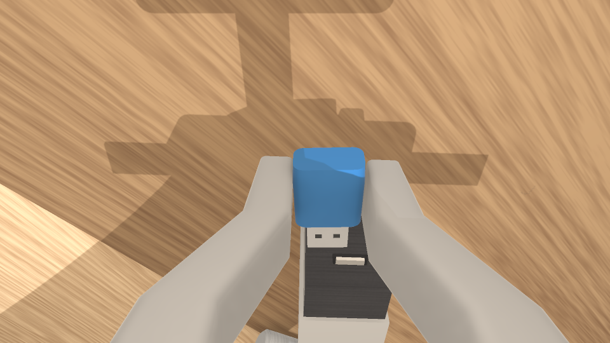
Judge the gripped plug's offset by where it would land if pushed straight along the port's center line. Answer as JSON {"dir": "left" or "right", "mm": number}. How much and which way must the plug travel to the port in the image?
{"dir": "right", "mm": 8.2}
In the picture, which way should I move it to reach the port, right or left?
right
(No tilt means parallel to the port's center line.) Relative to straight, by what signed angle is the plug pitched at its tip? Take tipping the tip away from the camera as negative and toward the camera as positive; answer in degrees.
-8.1°
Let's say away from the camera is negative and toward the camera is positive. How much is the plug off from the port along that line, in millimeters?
+6.1 mm
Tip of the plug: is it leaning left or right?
Right.
